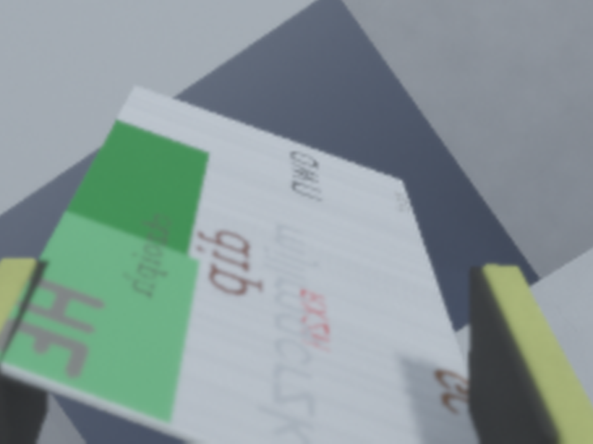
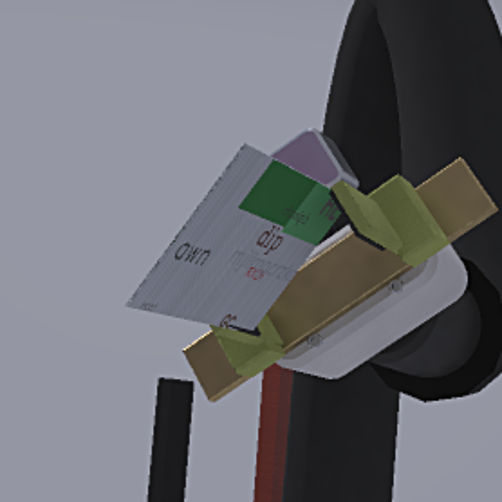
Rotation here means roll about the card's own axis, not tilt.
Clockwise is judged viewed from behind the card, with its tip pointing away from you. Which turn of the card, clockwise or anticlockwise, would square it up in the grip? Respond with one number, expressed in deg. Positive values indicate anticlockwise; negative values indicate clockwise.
19

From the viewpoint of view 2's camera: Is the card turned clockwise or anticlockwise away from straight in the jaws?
Anticlockwise

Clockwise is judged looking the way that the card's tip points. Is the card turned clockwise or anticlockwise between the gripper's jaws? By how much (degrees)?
19 degrees clockwise
